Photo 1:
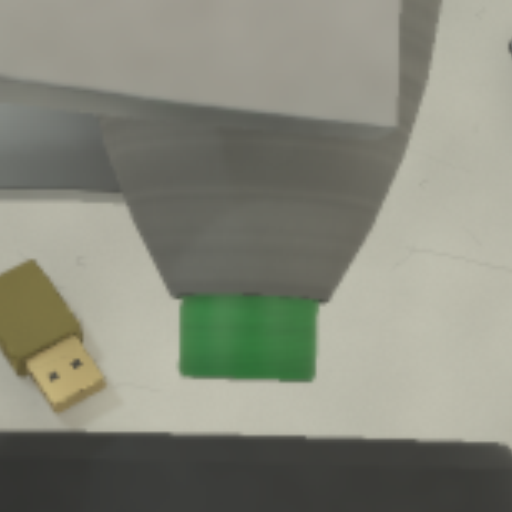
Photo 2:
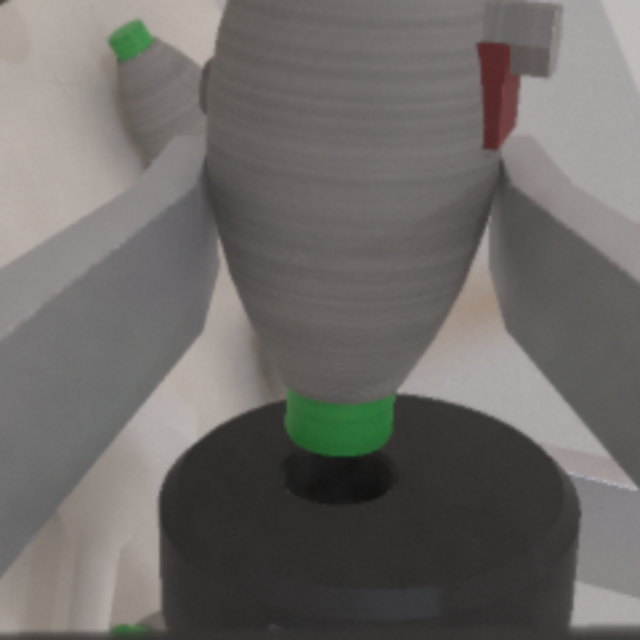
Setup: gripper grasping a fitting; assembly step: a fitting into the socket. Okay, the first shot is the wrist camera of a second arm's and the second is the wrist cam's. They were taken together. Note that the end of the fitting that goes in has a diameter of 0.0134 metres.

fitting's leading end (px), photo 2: (338, 431)
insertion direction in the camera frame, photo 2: [-0.03, 0.95, 0.31]
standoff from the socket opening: 5.7 mm
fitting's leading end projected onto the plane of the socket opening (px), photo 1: (245, 438)
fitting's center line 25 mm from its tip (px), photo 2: (348, 245)
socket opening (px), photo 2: (338, 472)
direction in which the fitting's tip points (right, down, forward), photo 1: [-0.03, 0.99, 0.10]
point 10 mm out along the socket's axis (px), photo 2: (340, 401)
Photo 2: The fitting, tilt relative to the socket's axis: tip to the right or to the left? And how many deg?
2° left
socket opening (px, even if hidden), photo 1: (242, 437)
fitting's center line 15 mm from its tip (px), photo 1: (252, 223)
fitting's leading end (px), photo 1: (247, 379)
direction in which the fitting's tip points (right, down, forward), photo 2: [-0.06, 0.95, 0.31]
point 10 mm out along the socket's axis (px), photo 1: (244, 334)
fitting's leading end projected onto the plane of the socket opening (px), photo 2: (337, 471)
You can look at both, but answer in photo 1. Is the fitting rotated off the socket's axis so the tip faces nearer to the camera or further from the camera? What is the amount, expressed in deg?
2° further
